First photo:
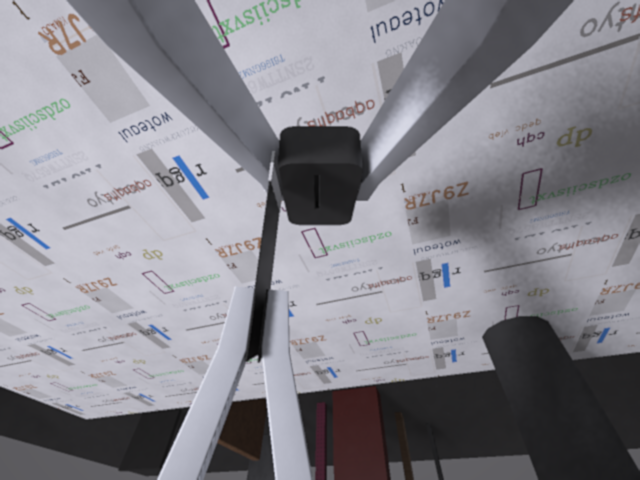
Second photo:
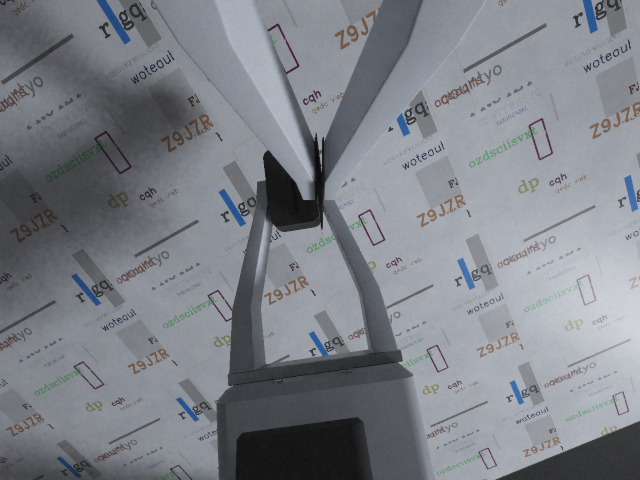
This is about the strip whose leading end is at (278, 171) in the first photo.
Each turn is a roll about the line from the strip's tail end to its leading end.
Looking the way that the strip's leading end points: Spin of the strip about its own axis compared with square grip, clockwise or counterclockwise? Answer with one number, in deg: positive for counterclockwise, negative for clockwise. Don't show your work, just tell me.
+7
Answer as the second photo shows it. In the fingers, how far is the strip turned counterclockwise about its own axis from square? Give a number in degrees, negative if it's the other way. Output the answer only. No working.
+7
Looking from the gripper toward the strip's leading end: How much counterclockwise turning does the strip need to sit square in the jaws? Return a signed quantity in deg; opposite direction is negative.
-7
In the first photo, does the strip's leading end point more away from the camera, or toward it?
away
